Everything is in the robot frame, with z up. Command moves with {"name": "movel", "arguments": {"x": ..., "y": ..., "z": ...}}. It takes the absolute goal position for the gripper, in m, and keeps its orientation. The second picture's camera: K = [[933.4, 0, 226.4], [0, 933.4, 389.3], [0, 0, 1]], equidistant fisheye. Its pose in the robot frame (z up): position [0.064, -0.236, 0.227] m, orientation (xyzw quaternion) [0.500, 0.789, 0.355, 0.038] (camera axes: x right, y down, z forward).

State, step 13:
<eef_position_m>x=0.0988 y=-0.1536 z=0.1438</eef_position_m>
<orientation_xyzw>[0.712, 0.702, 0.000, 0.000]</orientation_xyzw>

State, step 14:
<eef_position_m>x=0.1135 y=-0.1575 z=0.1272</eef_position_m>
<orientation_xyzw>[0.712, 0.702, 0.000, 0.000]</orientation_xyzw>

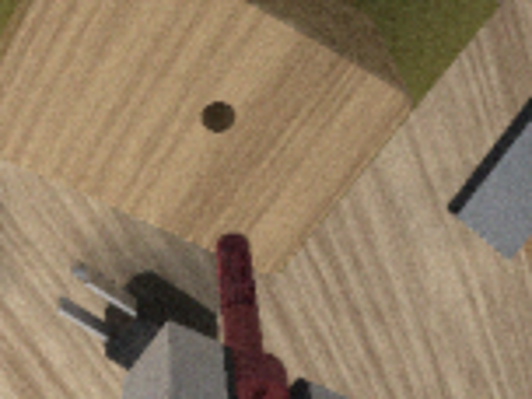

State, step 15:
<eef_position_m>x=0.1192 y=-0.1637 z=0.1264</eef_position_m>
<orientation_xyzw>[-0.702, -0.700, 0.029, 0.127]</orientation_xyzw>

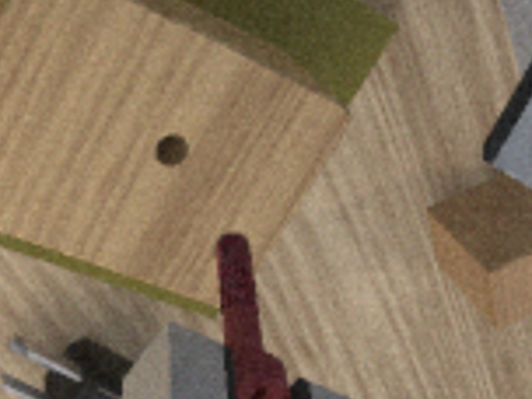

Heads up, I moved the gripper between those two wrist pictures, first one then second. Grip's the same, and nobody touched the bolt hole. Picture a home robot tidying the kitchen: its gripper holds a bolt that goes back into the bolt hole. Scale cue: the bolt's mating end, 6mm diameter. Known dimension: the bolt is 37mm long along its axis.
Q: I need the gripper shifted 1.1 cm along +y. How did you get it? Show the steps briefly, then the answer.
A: Now at x=0.1192 y=-0.1637 z=0.1264
Move by x=0.0000 y=0.0110 z=0.0000
x: 0.1192 + 0.0000 = 0.1192
y: -0.1637 + 0.0110 = -0.1527
z: 0.1264 + 0.0000 = 0.1264
Final answer: {"name": "movel", "arguments": {"x": 0.1192, "y": -0.1527, "z": 0.1264}}
